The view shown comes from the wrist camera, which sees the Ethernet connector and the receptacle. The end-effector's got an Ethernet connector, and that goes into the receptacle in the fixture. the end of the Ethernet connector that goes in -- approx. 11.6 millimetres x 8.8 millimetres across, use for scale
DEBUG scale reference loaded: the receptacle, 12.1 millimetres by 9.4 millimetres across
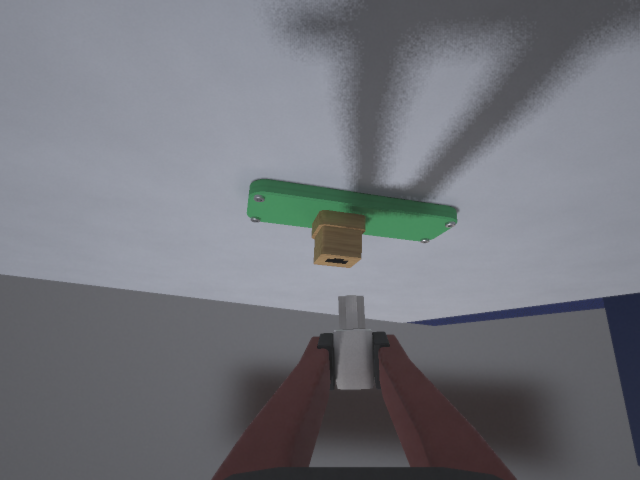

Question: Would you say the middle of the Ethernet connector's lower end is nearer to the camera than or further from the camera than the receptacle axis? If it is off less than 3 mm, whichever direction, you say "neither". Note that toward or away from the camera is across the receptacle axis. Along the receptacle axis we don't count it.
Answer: Nearer
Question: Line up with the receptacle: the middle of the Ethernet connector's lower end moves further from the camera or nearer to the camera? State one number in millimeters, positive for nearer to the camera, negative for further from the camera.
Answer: -27.5
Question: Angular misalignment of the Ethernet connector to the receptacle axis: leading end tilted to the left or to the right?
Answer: Left
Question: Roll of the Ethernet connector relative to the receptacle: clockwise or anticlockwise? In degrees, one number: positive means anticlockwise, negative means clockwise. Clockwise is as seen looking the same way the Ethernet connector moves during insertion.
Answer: 18
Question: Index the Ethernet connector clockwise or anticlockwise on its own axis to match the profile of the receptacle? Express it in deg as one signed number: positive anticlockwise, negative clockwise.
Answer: -18
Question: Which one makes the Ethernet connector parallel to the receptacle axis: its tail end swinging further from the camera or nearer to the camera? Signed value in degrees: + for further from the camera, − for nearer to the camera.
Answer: -4
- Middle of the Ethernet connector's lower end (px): (350, 296)
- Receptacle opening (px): (336, 261)
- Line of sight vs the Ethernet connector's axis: 83°
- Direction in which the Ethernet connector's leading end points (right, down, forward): [-0.03, -0.96, 0.27]
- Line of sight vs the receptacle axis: 74°
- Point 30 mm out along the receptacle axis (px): (335, 315)
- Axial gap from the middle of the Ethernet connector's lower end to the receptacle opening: 24.6 mm
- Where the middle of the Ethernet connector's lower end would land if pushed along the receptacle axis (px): (351, 246)
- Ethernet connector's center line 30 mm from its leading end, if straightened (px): (349, 364)
